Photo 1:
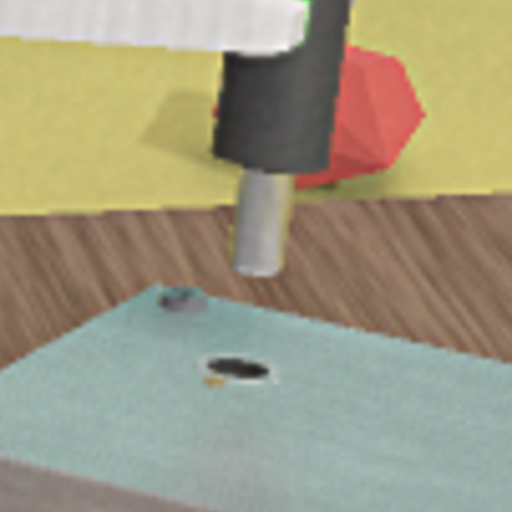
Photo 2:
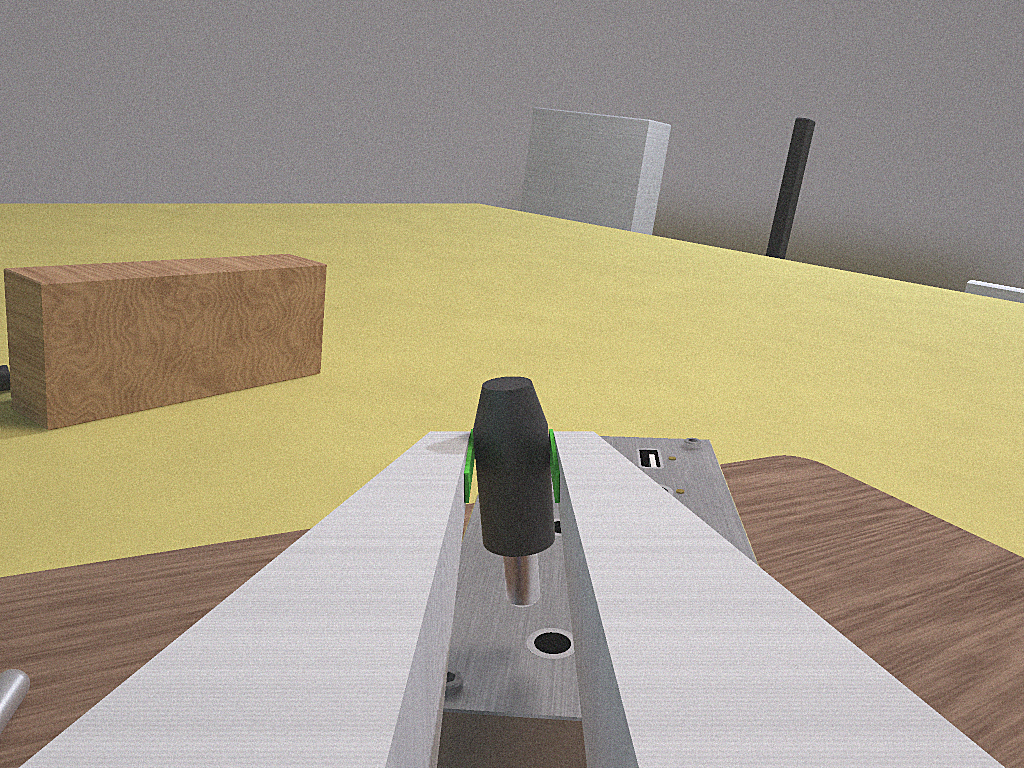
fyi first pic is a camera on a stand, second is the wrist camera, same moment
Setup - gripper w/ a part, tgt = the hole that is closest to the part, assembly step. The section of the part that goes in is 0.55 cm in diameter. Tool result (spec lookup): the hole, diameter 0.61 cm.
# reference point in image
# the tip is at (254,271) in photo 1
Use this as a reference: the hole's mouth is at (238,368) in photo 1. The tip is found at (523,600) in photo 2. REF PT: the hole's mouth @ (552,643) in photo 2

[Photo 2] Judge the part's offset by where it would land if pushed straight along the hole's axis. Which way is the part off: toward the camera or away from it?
Toward the camera, 1 mm.

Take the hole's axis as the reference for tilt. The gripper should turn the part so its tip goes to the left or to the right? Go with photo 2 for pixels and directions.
So the tip goes to the left.

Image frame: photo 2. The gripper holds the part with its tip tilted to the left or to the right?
The tip is tilted to the right.

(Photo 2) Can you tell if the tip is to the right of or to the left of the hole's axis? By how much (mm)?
5 mm left

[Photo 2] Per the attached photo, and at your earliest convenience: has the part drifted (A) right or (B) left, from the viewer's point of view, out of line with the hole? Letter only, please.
B
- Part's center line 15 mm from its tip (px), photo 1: (275,118)
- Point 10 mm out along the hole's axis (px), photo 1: (249,268)
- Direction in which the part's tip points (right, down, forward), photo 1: [-0.12, 0.96, 0.24]
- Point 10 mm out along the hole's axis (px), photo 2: (553,589)
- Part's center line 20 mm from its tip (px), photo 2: (514,486)
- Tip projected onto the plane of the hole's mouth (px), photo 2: (523,645)
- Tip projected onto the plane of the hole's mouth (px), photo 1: (244,354)

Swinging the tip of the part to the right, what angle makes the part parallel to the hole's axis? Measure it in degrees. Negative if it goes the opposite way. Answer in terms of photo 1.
1

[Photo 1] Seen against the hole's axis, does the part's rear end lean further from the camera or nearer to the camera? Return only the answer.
Further
